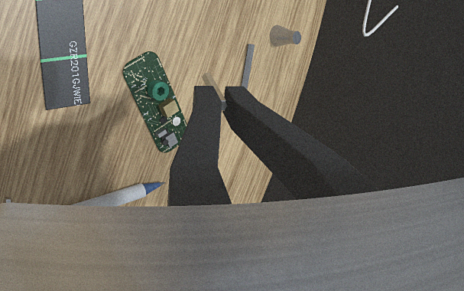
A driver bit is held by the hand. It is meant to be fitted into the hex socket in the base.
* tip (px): (206, 77)
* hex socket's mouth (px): (161, 91)
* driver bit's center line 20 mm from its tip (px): (214, 90)
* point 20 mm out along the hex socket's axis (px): (175, 97)
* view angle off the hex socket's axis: 30 deg
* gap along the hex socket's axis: 52.3 mm
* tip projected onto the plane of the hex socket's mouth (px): (162, 65)

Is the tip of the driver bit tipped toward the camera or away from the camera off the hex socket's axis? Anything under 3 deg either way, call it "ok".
away

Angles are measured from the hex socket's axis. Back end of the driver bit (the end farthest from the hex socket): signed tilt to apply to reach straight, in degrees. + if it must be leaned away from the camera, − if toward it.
19°

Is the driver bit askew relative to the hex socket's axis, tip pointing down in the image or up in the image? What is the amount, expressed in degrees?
18 deg up

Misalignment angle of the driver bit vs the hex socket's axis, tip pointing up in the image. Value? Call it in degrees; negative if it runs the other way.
18

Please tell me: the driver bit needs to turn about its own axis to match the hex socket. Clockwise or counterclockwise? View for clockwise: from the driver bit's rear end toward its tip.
counterclockwise

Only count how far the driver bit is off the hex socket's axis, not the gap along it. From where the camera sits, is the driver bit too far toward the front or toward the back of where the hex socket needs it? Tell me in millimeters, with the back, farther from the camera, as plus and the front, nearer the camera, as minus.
-5.2 mm
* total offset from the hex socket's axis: 17.6 mm
